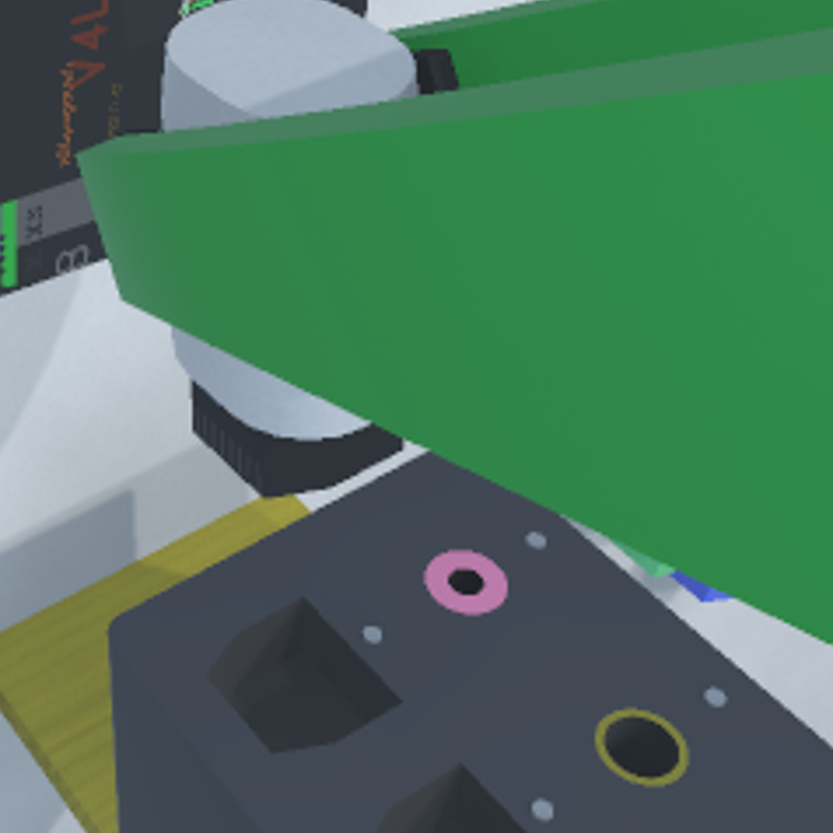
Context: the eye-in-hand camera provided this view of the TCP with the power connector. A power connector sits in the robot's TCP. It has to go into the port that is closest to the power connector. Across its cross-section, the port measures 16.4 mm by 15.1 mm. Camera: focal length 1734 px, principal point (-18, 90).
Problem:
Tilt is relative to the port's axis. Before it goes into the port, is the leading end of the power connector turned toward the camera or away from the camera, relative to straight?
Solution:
toward
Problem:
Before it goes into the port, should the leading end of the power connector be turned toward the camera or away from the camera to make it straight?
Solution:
away
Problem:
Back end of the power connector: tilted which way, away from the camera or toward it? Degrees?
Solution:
Away from the camera, 2°
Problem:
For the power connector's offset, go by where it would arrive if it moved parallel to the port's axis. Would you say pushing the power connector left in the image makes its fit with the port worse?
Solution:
Yes
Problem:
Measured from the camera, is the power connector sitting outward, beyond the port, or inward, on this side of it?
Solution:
Outward
